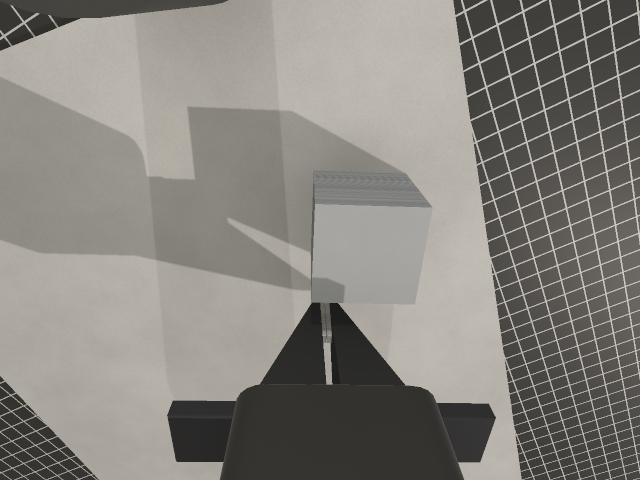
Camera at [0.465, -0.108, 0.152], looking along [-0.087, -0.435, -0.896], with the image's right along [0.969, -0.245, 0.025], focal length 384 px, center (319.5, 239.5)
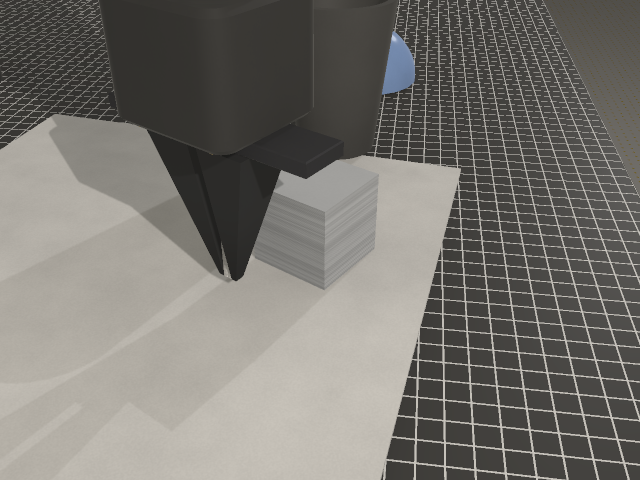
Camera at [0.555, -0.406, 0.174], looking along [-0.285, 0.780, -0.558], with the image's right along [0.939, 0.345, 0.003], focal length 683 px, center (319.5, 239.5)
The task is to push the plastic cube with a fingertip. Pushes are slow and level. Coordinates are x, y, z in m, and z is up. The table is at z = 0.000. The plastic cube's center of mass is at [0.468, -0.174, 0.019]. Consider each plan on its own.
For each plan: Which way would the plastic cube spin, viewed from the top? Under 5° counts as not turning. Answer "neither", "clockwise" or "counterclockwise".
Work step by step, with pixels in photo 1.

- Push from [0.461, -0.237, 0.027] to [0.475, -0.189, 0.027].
Center of mass: [361, 234]
Path: [375, 370] to [390, 272]
Looking along the push, its line passes 0.011 m right of the center of mass.
Pushing on the right turns it counterclockwise.
Answer: counterclockwise

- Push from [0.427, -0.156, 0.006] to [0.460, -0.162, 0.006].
Center of mass: [361, 234]
Path: [248, 203] to [330, 197]
Looking along the push, its line passes 0.011 m left of the center of mass.
Pushing on the left turns it clockwise.
Answer: clockwise
